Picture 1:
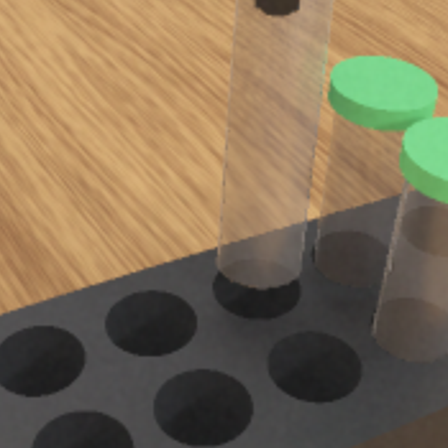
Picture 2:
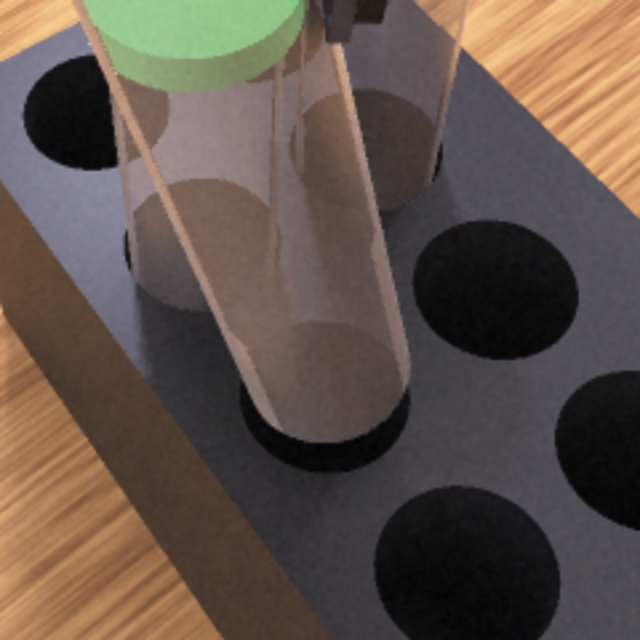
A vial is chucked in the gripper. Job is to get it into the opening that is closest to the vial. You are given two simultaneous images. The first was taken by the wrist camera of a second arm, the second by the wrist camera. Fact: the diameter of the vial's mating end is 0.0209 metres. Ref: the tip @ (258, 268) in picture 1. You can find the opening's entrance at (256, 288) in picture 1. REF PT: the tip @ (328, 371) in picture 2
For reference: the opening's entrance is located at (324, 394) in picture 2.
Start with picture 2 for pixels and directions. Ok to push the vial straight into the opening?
No. Tilt the vial's rear end 12° right, pivoting on its tip. Then push it straight in.
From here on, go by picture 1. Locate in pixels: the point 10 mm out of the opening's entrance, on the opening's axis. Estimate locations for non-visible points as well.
(259, 259)
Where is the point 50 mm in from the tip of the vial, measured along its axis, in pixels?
(276, 78)
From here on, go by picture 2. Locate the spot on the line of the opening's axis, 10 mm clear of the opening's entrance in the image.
(328, 359)
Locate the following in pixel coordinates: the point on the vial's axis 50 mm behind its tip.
(252, 144)
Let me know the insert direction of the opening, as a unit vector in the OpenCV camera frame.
[0.05, 0.53, 0.85]
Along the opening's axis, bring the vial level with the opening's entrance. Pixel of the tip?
(325, 395)
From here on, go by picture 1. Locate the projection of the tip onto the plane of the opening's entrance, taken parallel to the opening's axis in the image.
(256, 288)
